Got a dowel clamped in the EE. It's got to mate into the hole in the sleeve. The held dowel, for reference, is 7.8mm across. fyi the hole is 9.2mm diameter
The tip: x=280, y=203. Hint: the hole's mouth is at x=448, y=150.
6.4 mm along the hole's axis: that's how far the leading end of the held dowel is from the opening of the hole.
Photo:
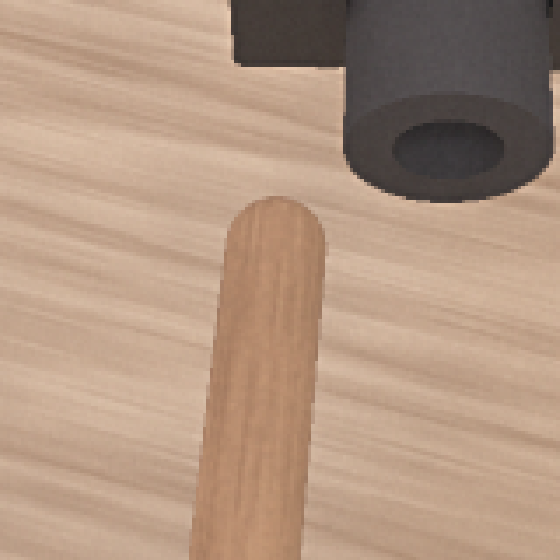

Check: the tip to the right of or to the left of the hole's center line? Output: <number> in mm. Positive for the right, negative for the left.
-13.2
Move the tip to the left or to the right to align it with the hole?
Right
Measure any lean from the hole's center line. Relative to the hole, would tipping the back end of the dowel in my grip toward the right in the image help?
Yes
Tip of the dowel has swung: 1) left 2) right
2
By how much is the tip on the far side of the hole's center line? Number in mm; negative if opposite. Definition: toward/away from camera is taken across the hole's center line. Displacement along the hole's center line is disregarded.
-2.2
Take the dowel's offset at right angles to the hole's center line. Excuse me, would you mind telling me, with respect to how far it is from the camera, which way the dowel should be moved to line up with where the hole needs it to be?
Farther from the camera
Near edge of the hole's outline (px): x=451, y=120
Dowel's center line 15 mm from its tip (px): x=262, y=381
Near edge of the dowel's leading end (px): x=280, y=192
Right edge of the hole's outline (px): x=505, y=151
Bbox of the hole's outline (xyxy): [392, 120, 505, 179]
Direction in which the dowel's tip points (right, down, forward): [0.06, -0.83, 0.56]
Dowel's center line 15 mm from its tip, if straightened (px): x=272, y=382
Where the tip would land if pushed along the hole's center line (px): x=283, y=133
